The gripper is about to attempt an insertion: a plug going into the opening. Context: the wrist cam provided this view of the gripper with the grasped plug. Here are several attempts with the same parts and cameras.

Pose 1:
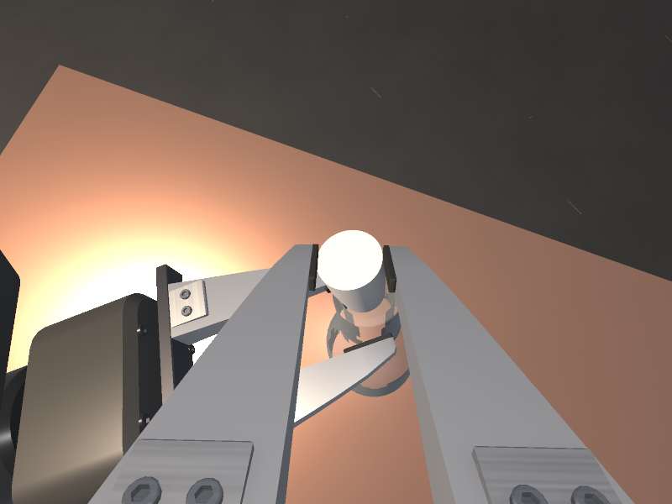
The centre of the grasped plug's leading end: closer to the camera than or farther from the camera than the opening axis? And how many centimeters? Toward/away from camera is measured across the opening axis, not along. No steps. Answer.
0.0 cm

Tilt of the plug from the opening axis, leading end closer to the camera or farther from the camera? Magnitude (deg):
Closer, 1 degree

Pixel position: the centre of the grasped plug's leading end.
(362, 291)

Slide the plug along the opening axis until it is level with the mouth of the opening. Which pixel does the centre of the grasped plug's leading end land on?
(362, 293)

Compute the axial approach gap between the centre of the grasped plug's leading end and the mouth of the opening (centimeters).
0.2 cm

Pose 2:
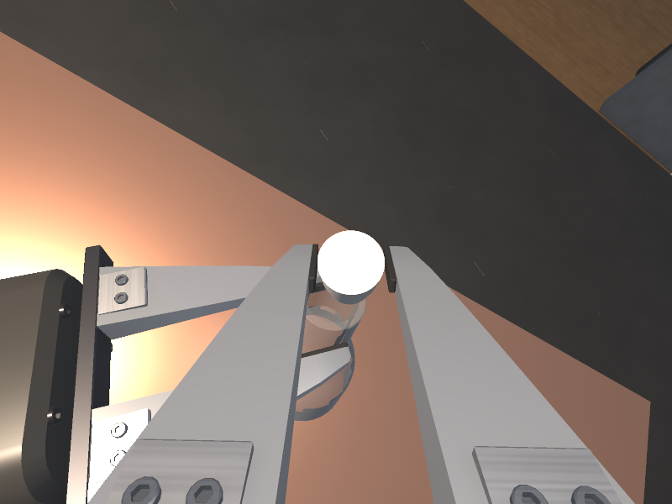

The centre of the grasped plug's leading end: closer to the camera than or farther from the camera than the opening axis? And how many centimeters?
Farther, 0.5 cm

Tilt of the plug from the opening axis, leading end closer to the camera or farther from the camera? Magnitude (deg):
Farther, 20 degrees

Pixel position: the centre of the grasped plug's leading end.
(349, 282)

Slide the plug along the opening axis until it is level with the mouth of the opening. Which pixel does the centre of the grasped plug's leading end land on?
(346, 289)

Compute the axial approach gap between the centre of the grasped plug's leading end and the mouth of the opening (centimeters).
0.5 cm

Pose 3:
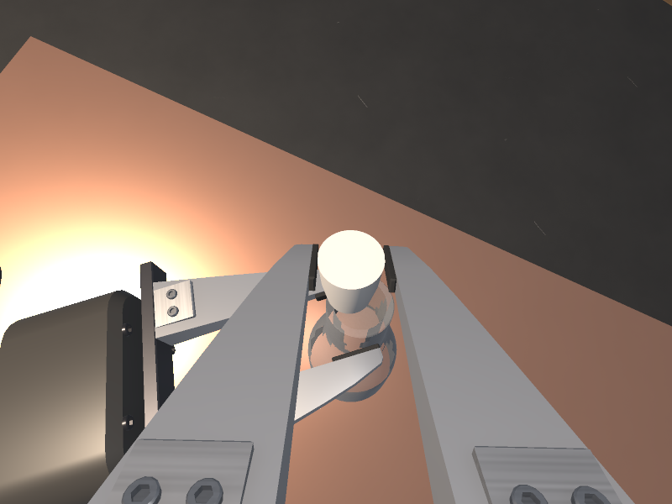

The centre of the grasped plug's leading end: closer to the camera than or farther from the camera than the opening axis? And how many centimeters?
0.0 cm

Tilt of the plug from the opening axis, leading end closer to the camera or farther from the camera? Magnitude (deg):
Closer, 1 degree

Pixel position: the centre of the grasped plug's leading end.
(349, 292)

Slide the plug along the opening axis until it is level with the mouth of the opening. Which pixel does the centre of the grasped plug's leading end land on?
(348, 300)

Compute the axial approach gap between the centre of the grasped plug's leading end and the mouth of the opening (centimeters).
0.8 cm

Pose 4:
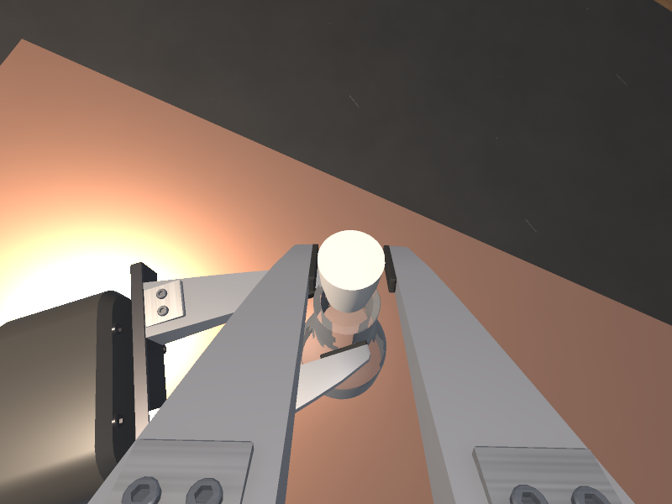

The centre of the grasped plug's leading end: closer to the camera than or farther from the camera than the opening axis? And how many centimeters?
0.0 cm

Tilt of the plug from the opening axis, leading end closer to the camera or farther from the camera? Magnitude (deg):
0 degrees

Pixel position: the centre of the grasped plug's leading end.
(347, 291)

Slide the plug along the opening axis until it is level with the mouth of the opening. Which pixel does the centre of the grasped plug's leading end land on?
(347, 301)

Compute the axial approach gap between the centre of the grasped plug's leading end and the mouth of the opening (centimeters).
0.9 cm

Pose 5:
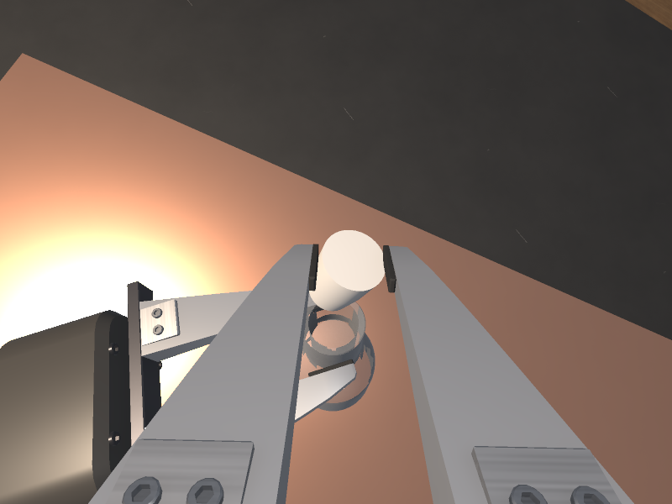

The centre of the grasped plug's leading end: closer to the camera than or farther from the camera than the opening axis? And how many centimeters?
Farther, 0.5 cm

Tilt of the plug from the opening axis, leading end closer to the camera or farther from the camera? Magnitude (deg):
Farther, 1 degree

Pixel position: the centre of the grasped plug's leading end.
(330, 289)

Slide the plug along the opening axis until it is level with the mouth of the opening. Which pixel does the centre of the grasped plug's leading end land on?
(330, 309)

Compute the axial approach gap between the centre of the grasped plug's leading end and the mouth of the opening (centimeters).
2.0 cm

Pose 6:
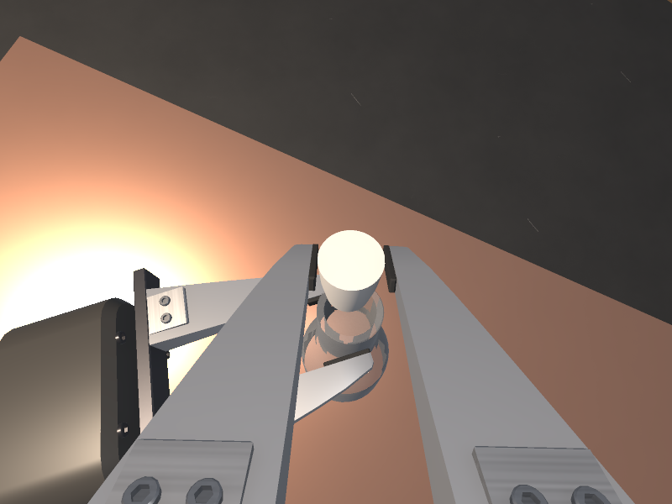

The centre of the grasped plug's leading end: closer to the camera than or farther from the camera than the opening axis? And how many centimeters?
Farther, 0.3 cm

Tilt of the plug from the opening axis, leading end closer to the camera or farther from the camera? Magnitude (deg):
0 degrees

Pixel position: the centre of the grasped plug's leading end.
(347, 290)

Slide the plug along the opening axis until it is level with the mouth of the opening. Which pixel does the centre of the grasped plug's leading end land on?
(346, 301)

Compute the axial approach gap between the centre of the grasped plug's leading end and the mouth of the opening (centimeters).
1.1 cm

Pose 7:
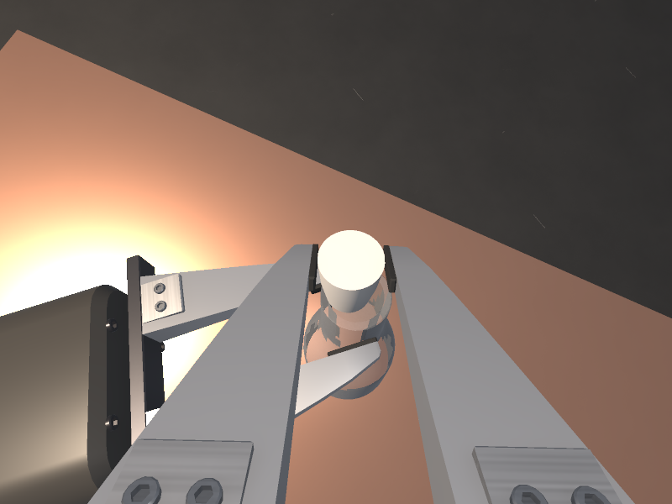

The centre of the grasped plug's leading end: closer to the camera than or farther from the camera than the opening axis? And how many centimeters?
Farther, 0.1 cm

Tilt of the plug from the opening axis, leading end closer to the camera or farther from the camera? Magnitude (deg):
0 degrees

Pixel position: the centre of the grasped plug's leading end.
(347, 291)

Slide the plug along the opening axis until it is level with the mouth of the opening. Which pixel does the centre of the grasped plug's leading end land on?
(347, 291)

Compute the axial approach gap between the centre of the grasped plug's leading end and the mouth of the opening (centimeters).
0.0 cm
